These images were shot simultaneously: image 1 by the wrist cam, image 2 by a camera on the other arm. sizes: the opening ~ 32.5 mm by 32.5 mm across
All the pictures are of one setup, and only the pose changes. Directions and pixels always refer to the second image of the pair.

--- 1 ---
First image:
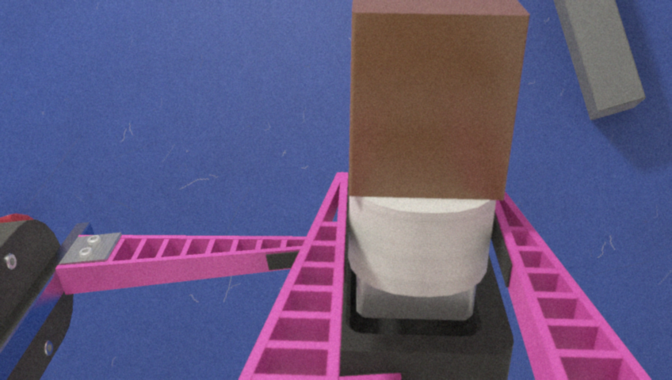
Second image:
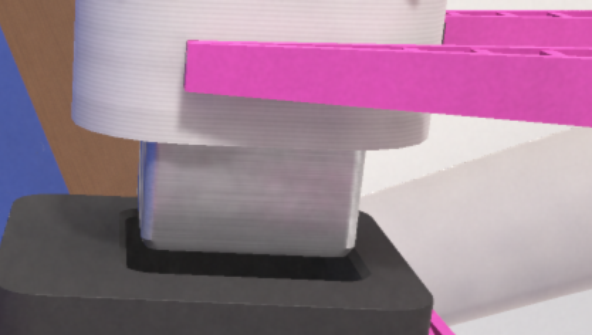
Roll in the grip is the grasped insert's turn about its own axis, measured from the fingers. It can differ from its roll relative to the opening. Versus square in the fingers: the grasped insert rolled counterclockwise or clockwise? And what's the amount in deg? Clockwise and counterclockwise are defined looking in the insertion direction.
0°
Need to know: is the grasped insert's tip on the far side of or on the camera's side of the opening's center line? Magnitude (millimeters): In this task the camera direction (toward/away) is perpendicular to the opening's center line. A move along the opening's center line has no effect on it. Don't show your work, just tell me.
0.0 mm
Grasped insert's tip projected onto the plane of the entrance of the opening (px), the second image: (236, 241)

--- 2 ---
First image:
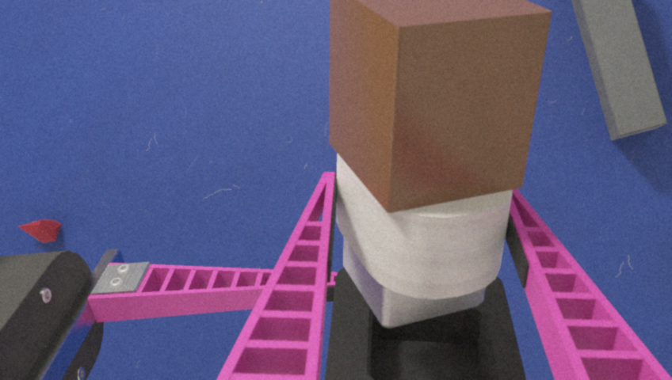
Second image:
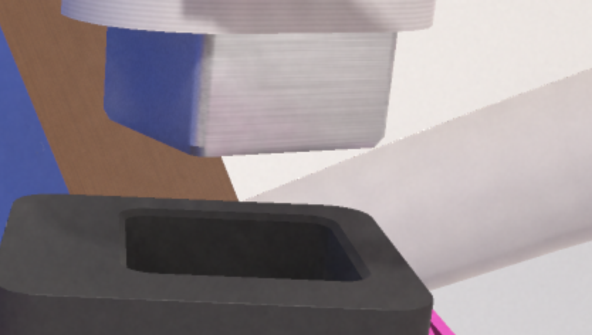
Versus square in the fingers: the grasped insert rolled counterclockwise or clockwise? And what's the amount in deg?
Counterclockwise, 23°
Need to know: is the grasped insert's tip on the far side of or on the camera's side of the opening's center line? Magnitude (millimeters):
Camera's side, 6.5 mm
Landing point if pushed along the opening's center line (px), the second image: (227, 253)

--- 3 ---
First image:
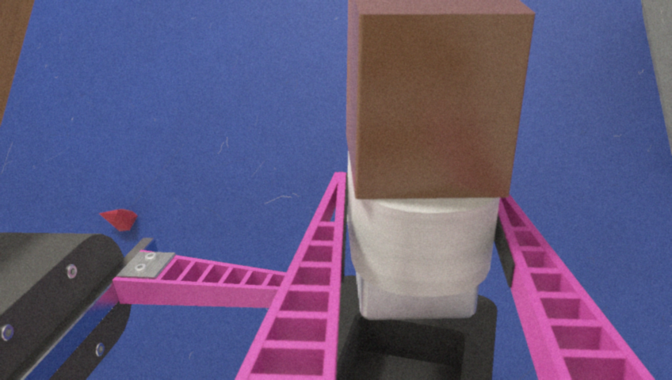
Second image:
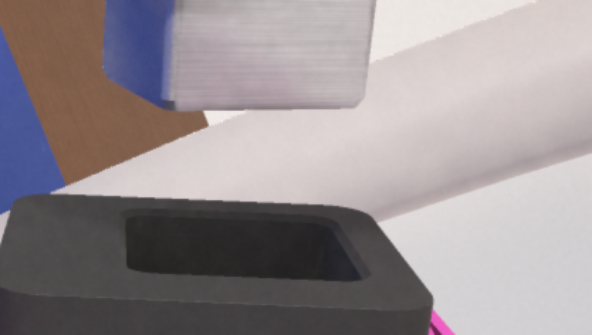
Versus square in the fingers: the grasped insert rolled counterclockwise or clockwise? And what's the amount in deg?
Counterclockwise, 4°
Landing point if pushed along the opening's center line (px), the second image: (214, 240)

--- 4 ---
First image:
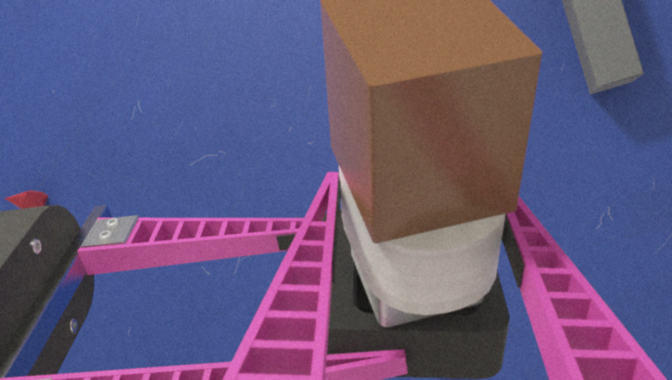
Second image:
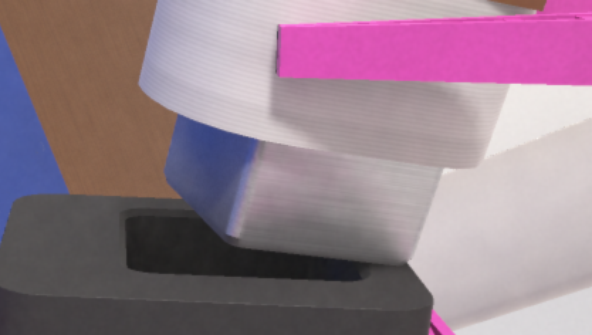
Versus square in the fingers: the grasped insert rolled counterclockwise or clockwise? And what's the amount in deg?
Counterclockwise, 17°
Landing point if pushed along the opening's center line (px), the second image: (278, 243)

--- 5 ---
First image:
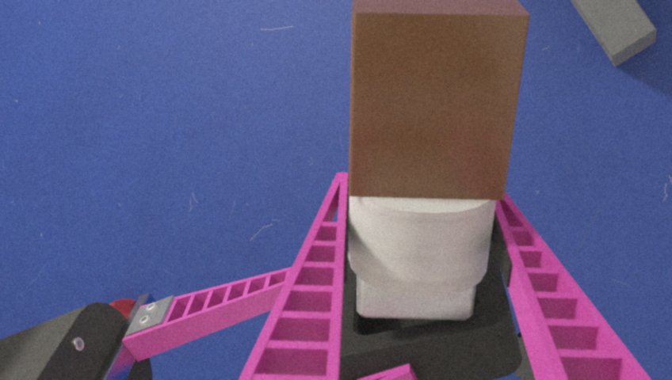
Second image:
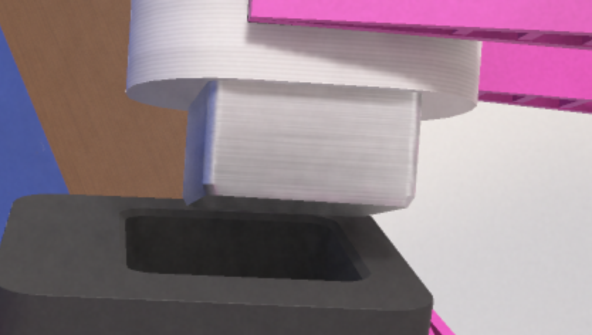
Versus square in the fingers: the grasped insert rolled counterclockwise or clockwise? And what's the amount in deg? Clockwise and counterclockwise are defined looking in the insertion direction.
0°
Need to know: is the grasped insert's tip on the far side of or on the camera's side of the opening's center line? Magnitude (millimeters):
Far side, 1.6 mm
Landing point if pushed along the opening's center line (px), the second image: (286, 242)
